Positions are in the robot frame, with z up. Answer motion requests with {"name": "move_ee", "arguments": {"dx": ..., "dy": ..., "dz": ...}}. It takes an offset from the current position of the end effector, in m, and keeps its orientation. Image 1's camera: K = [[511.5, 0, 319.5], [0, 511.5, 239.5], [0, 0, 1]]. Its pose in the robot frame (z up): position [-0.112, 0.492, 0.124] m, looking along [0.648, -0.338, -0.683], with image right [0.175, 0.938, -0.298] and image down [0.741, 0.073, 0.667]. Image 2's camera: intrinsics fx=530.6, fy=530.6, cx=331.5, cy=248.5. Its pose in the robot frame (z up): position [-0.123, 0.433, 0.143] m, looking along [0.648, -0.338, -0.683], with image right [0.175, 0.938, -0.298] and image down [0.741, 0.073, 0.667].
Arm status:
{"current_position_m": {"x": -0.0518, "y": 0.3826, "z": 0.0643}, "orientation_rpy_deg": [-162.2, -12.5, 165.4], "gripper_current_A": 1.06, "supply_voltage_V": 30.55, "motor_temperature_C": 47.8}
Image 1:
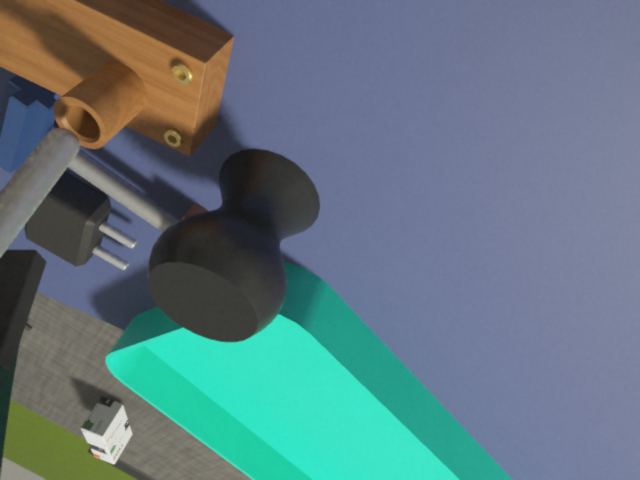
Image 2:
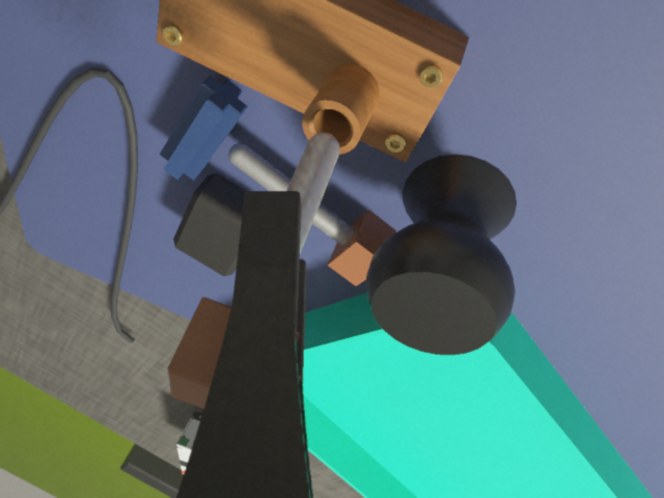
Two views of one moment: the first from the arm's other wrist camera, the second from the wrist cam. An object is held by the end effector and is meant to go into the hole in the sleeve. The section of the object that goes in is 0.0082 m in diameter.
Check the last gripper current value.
1.06 A

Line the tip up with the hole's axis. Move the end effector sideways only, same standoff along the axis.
{"name": "move_ee", "arguments": {"dx": 0.0001, "dy": -0.0007, "dz": 0.0000}}

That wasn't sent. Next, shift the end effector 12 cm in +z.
{"name": "move_ee", "arguments": {"dx": 0.0000, "dy": 0.0000, "dz": 0.1200}}
